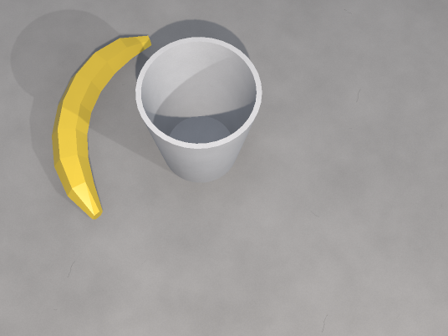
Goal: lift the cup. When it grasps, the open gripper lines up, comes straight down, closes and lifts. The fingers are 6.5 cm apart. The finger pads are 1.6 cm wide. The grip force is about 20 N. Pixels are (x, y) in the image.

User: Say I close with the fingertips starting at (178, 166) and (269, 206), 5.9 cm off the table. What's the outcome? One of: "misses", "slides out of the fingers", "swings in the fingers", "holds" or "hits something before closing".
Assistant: hits something before closing
